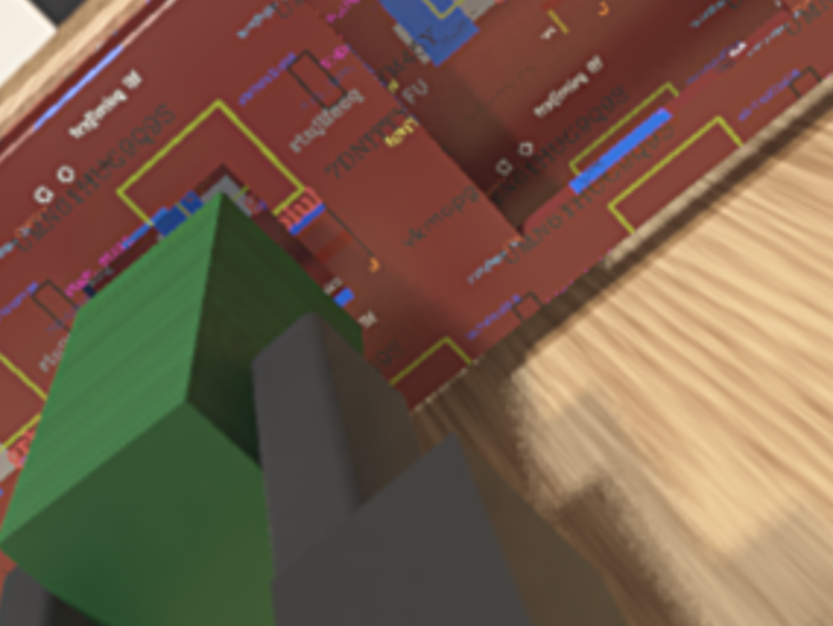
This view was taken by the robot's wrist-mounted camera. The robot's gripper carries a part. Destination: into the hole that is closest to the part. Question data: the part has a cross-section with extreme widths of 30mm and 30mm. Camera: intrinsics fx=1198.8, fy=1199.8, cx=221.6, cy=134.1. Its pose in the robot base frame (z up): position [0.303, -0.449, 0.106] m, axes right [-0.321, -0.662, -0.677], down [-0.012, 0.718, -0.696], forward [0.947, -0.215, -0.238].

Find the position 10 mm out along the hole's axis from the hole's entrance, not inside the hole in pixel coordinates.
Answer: (219, 320)

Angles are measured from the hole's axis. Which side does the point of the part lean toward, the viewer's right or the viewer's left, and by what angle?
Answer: The viewer's right, 6°

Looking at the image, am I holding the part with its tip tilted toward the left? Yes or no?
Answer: No

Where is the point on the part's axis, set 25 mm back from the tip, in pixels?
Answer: (203, 421)

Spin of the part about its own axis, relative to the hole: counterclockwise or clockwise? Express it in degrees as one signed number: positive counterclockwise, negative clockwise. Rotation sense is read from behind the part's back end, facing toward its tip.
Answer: 1

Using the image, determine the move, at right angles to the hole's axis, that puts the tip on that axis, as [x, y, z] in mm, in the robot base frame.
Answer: [0.0, 0.0, 0.0]

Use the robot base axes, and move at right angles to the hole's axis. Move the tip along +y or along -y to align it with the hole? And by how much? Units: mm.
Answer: 0.0 mm

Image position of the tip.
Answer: (219, 318)

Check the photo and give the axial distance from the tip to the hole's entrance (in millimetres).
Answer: 9.2

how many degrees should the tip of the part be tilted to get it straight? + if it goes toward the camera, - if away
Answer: -6°

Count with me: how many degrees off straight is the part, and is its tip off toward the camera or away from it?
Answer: 6 degrees, toward the camera.

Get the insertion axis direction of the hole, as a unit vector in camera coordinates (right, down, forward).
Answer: [-0.03, -0.30, 0.95]

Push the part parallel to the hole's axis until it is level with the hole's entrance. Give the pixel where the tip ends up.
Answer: (217, 292)

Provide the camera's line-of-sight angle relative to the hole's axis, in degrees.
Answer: 25

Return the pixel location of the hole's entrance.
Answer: (217, 292)
